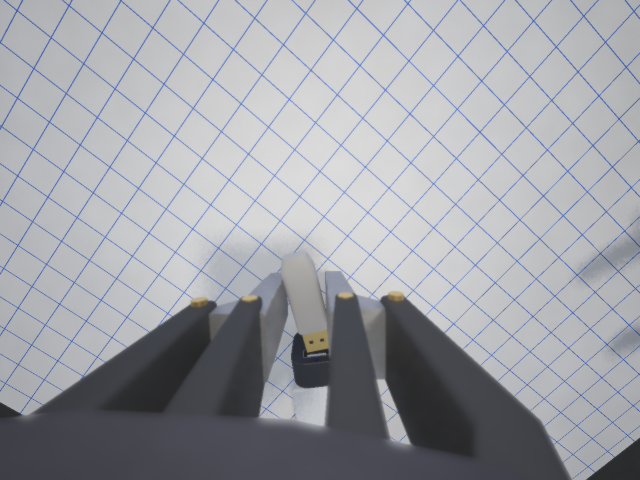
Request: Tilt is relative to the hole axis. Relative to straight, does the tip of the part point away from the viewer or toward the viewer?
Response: away
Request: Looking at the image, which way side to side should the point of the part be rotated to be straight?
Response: Left
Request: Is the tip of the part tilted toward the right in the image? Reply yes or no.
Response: yes
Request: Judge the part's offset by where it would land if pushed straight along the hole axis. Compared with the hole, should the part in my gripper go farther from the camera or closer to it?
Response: It should go farther from the camera.
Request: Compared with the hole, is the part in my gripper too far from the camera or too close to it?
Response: It's too close to the camera.
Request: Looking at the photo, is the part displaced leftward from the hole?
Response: No
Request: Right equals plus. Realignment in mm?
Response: -2 mm
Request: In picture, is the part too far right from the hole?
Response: Yes
